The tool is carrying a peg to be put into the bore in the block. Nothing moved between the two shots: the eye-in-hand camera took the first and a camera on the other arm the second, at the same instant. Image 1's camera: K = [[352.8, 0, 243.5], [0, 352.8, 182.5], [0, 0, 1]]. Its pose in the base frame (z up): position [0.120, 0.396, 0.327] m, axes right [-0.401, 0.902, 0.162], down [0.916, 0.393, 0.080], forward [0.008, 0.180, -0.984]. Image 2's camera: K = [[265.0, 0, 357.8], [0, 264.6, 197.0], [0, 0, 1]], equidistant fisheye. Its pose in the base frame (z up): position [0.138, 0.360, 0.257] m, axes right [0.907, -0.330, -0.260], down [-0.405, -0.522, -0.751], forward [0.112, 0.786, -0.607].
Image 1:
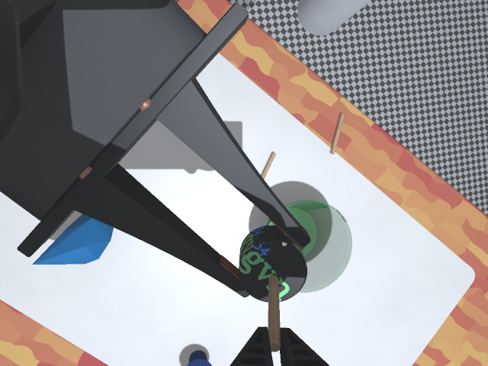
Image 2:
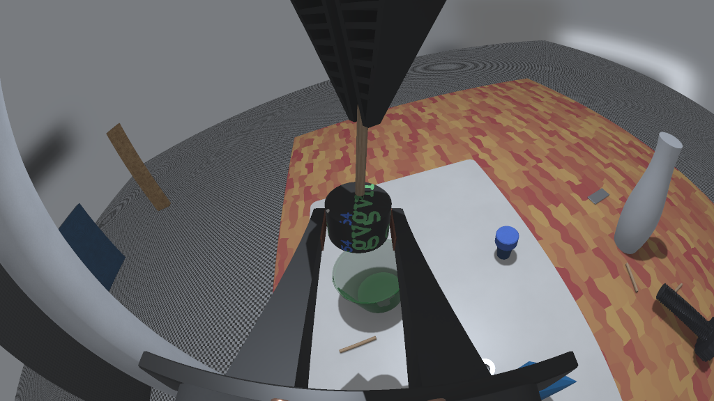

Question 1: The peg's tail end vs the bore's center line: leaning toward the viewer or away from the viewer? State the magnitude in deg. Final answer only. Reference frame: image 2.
toward, 3 degrees
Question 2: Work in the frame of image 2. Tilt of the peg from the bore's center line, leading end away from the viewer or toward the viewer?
away
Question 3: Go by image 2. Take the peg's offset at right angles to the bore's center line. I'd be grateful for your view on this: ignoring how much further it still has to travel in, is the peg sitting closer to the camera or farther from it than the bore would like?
closer
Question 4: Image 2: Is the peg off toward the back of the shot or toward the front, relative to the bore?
Toward the front
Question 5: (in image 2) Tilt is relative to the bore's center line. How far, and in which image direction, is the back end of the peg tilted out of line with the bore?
2° to the right
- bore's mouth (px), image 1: (275, 277)
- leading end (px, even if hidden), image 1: (273, 279)
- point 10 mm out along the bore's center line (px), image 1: (277, 291)
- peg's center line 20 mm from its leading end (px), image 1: (273, 308)
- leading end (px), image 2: (359, 193)
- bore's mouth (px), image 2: (359, 196)
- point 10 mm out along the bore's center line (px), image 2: (359, 177)
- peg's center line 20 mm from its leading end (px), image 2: (361, 153)
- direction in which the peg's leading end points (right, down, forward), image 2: [-0.03, 0.74, 0.67]
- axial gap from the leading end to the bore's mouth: 2.6 mm
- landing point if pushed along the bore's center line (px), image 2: (359, 198)
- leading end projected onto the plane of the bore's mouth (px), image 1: (273, 276)
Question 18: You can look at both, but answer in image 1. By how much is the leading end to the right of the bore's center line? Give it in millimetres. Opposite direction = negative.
-0.9
